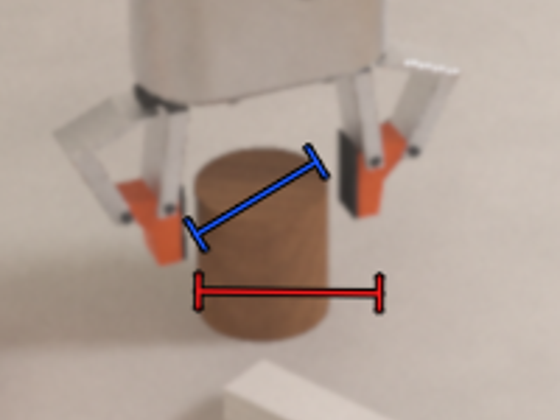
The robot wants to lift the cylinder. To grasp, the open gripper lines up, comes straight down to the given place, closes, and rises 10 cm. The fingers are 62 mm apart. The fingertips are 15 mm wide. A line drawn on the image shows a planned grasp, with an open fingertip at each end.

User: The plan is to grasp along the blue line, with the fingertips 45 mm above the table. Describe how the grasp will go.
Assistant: It's held firmly, and lifts cleanly.
